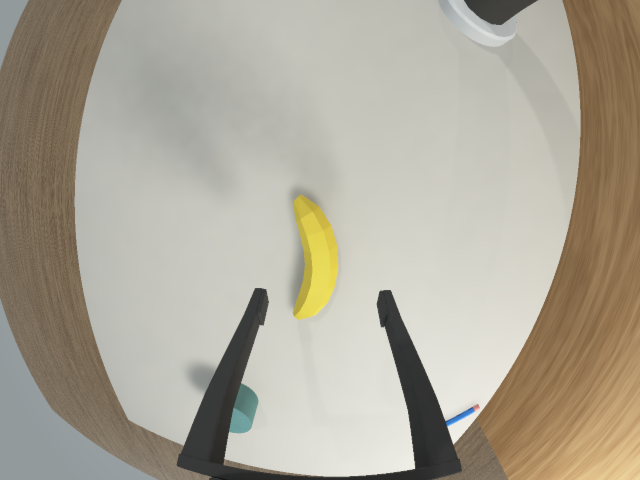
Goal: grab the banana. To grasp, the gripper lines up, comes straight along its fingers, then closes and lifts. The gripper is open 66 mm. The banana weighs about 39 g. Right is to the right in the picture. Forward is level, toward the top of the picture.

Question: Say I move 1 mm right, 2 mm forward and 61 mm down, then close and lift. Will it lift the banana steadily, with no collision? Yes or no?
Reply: Yes
